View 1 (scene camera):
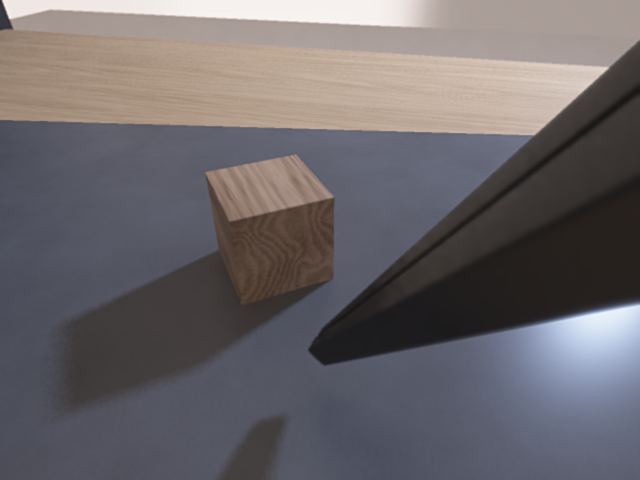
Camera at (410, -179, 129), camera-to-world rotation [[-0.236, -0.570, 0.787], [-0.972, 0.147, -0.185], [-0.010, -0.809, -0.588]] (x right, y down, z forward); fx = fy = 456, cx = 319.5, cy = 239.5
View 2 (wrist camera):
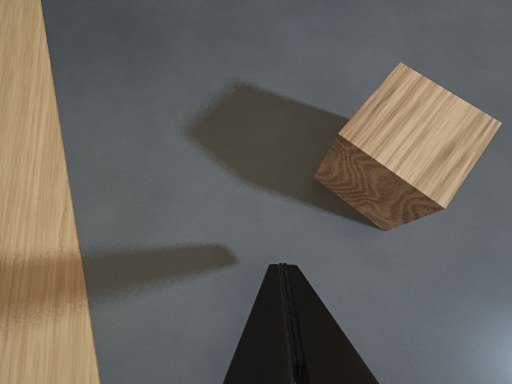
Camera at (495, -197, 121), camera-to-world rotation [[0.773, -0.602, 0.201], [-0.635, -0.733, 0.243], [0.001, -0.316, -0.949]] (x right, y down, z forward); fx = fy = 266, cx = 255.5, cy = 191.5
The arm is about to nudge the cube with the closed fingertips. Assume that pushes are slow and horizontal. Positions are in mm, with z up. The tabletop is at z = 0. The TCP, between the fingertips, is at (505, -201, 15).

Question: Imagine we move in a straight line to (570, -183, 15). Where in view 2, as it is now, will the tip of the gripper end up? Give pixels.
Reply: (366, 141)

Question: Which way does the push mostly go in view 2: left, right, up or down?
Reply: up

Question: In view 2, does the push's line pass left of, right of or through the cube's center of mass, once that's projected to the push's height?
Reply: Left of it

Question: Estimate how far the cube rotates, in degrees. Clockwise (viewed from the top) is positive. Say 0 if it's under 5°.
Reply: 28
